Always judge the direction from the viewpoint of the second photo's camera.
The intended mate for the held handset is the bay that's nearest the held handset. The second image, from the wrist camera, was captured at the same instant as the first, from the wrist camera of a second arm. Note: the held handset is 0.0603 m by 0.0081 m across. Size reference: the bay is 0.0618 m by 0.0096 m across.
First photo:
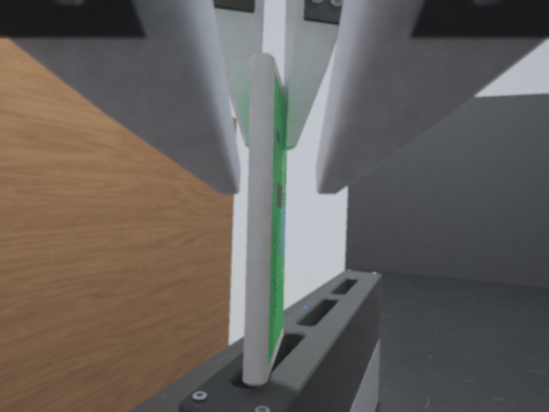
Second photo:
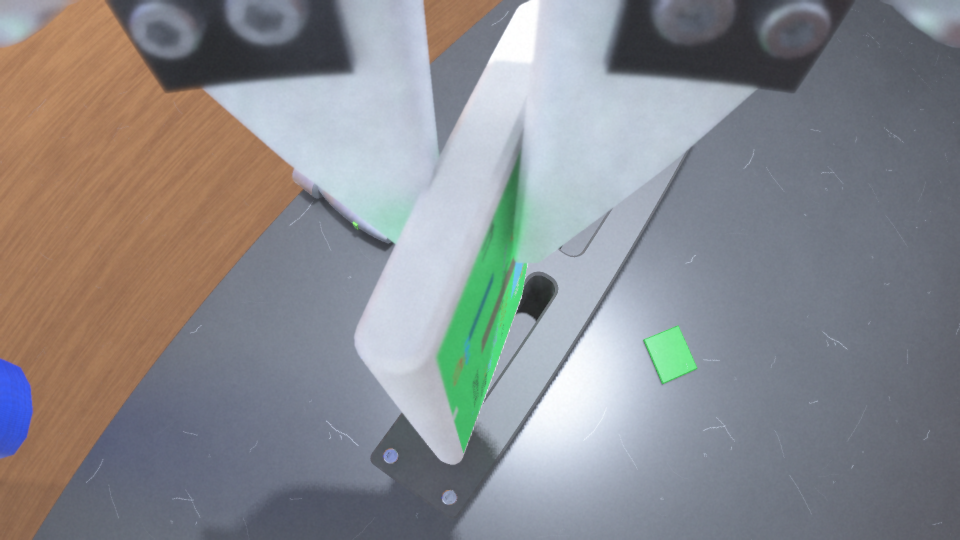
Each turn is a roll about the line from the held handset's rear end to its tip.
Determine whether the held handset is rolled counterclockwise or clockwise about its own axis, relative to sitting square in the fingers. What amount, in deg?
clockwise, 20 degrees
